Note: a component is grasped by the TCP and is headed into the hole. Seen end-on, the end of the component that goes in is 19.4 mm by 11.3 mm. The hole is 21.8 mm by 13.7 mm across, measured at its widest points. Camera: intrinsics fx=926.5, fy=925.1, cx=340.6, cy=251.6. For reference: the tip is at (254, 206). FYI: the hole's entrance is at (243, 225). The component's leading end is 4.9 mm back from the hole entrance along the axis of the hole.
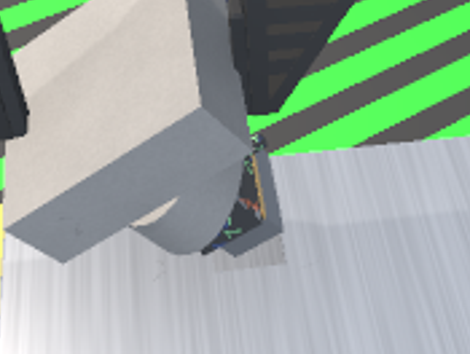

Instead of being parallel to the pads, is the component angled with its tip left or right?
Right
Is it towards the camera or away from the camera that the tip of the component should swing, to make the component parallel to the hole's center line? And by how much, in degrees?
5.8 degrees towards
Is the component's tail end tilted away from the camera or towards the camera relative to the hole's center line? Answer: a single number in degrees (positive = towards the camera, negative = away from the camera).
5.8
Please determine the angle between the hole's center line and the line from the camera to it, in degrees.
41.4
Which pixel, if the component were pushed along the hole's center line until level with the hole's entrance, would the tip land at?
(255, 223)
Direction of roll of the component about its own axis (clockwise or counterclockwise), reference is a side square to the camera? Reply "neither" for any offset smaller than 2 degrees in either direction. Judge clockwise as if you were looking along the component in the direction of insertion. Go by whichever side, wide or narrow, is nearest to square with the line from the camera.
Clockwise
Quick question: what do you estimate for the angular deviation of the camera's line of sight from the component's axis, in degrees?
47.9
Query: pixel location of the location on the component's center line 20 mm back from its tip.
(188, 154)
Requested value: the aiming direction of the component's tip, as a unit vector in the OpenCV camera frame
[0.52, 0.43, 0.74]
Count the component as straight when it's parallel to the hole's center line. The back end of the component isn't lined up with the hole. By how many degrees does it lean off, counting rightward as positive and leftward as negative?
-33.6°
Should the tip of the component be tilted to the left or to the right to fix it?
The tip should be tilted to the left.
